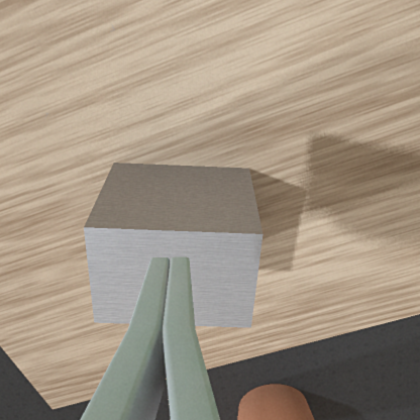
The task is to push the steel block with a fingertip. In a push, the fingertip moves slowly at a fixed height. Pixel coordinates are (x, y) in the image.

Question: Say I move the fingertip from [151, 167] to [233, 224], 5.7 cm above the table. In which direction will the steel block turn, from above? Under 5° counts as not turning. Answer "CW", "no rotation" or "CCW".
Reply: CW

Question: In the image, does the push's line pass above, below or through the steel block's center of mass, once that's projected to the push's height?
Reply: Above it

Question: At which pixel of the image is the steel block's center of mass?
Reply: [177, 239]

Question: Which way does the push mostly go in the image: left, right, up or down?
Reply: right
